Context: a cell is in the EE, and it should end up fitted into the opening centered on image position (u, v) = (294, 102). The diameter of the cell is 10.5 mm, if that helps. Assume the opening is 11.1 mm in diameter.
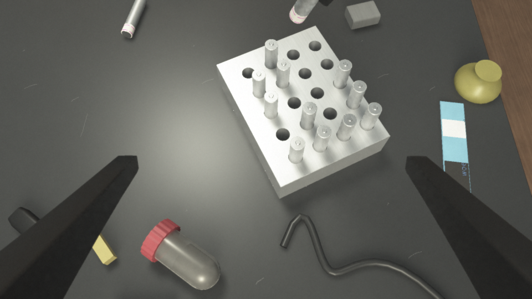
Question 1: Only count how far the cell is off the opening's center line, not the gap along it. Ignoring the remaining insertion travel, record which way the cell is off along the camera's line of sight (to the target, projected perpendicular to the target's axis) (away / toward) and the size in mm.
Away, 16 mm
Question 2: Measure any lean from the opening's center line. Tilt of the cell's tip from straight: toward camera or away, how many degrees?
Away, 10°
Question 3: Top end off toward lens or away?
toward
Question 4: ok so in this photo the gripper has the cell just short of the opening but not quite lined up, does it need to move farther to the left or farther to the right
farther to the right
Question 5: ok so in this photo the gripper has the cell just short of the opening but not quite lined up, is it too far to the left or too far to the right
too far to the left
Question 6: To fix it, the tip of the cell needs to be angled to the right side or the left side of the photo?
It needs to be angled to the right side.
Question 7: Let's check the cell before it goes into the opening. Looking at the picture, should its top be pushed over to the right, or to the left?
Left
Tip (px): (297, 16)
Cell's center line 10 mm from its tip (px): (302, 7)
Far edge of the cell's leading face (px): (298, 9)
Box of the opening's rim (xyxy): [287, 96, 301, 109]
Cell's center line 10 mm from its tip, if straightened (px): (298, 4)
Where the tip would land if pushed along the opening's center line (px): (290, 85)
